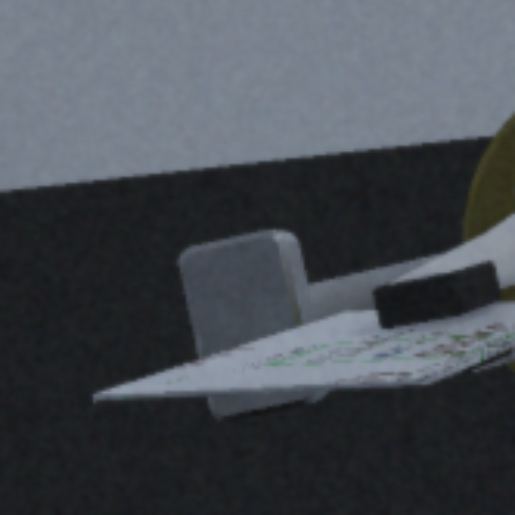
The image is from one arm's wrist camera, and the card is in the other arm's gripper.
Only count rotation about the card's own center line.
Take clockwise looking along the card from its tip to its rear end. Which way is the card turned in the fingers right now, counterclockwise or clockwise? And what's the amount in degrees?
clockwise, 6 deg

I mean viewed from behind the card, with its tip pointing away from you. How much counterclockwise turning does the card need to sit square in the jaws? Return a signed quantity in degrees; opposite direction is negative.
-6

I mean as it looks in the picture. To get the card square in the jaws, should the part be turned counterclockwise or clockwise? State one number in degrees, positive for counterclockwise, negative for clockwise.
6

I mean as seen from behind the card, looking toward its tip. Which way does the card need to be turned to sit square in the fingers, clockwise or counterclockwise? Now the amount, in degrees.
clockwise, 6 deg
